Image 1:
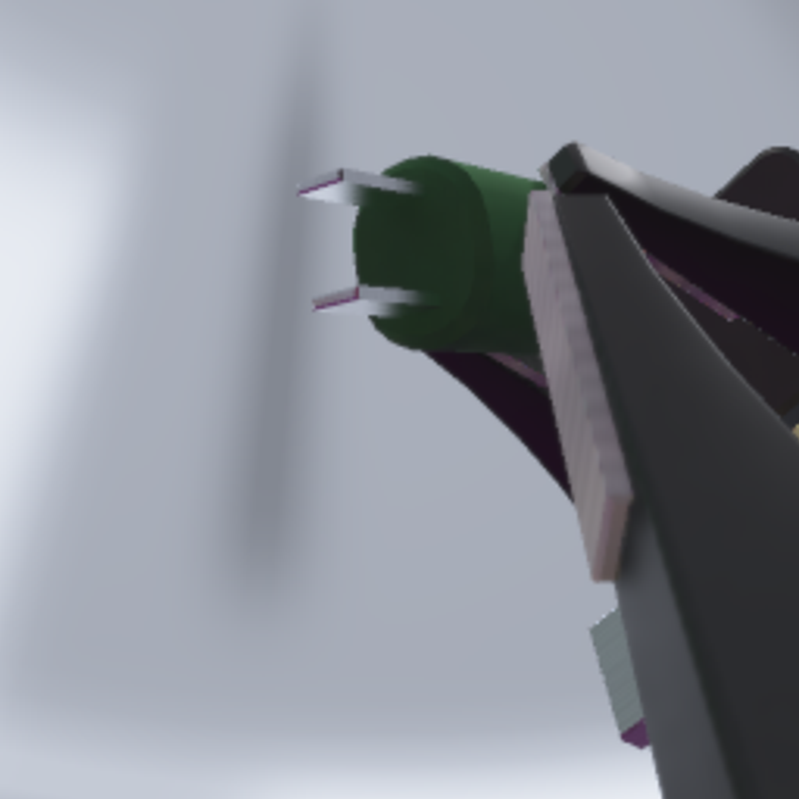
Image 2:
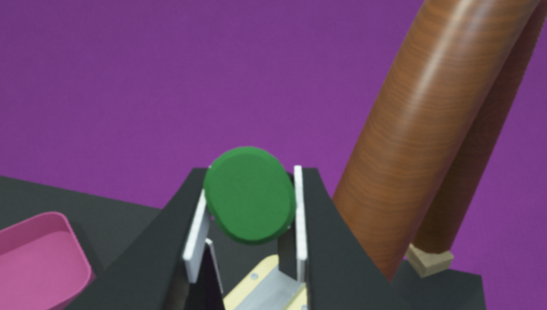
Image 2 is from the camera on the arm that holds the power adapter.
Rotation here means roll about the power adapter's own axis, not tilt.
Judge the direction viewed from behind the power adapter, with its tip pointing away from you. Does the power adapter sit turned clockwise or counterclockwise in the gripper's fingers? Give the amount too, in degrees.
29 degrees counterclockwise

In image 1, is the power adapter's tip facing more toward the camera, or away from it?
toward

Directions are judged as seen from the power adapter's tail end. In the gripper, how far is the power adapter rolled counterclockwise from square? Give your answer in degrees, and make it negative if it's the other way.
+29

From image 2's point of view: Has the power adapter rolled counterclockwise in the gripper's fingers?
yes

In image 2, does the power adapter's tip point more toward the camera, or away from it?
away
